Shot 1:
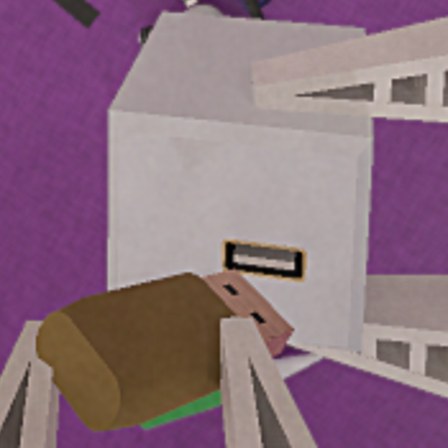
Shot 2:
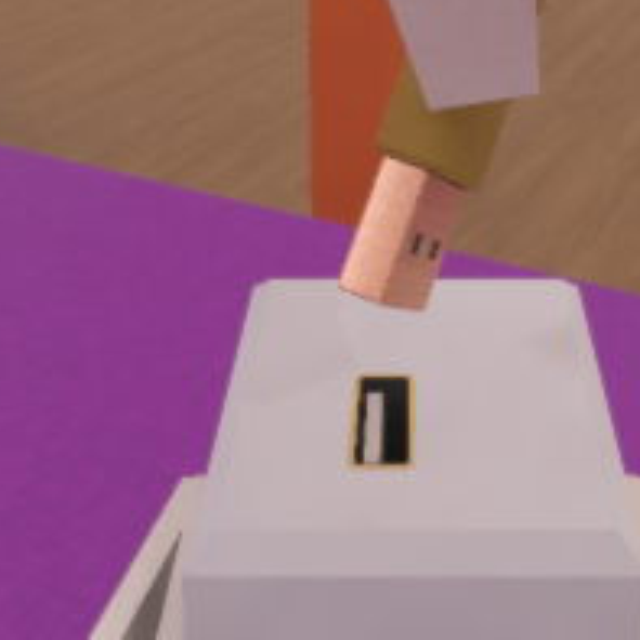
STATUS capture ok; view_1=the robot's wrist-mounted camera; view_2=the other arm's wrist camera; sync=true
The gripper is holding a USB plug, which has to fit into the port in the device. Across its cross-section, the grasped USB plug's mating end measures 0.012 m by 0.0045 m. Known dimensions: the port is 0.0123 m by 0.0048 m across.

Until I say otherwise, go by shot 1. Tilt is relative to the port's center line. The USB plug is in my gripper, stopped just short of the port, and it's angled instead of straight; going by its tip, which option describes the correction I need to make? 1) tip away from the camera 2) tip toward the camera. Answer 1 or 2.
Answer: 2
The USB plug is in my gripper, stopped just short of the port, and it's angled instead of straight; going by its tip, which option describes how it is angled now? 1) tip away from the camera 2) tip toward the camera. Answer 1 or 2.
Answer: 1
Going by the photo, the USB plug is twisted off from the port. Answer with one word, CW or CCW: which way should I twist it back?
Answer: CCW
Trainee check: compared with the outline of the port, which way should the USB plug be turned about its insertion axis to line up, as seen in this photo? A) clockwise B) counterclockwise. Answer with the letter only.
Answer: B
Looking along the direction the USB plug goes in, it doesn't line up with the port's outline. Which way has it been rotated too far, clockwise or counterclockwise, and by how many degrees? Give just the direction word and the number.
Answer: clockwise 25
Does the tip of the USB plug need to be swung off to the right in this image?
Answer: No.
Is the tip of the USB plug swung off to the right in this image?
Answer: Yes.
